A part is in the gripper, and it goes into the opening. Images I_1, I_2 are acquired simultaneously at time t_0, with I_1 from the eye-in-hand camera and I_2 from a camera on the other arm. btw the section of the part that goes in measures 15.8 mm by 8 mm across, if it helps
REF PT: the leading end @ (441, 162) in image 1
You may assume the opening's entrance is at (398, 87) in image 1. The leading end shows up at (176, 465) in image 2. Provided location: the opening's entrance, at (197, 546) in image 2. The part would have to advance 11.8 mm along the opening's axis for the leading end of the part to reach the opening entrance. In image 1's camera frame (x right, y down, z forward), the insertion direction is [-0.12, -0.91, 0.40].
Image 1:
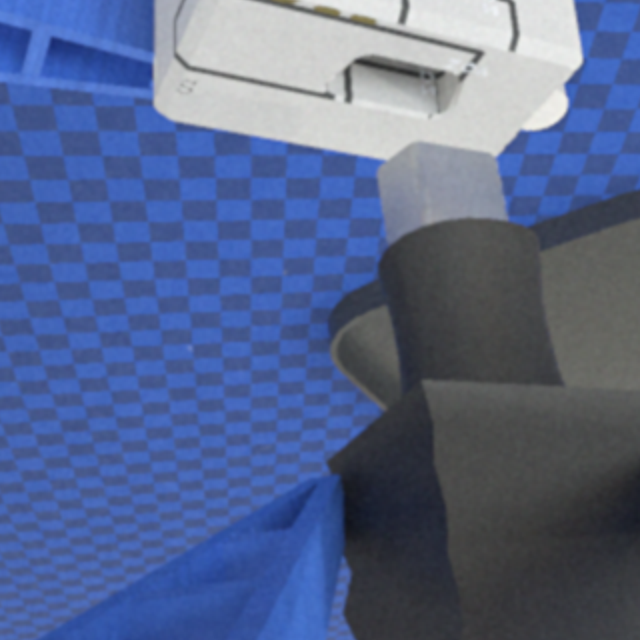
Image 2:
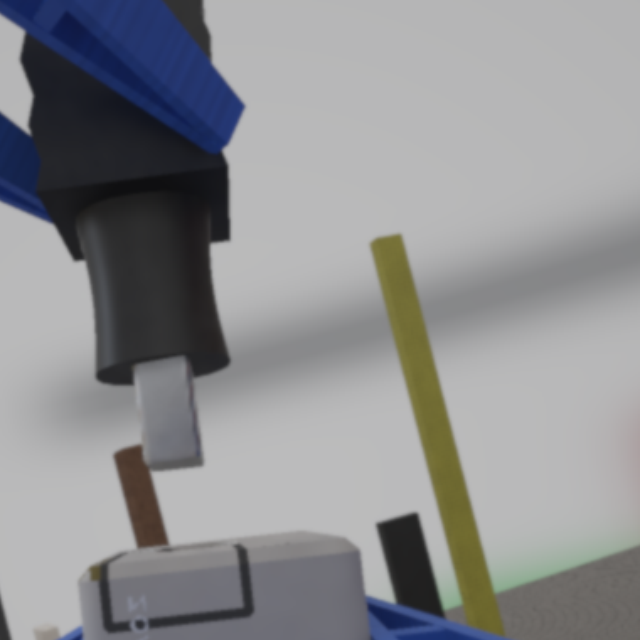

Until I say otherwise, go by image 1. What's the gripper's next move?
Swing the part's rear end 3° left, pivoting on its leading end. Twist it 2° counterclockwise, as seen from its rear end. Shift the part 4.7 mm left. Then push it straight in.
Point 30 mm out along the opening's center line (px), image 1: (416, 290)
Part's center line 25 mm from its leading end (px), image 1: (472, 337)
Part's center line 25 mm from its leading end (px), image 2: (153, 295)
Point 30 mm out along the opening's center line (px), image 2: (173, 332)
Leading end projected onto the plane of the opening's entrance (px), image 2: (185, 546)
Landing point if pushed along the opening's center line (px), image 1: (433, 87)

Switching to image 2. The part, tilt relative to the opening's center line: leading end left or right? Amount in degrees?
1° right

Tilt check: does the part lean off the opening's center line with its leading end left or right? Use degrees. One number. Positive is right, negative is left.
1
